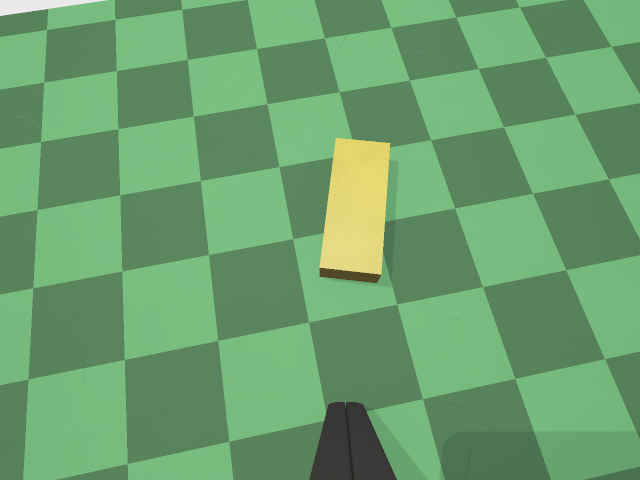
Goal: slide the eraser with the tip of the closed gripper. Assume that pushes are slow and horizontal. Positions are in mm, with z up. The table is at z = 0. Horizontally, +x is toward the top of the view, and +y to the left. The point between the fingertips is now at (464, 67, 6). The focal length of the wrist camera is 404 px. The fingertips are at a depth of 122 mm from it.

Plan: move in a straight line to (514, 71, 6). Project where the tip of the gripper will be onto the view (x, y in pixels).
(330, 253)

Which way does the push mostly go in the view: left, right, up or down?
up

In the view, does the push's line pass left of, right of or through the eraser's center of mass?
Left of it

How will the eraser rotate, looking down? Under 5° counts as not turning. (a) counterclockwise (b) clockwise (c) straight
b
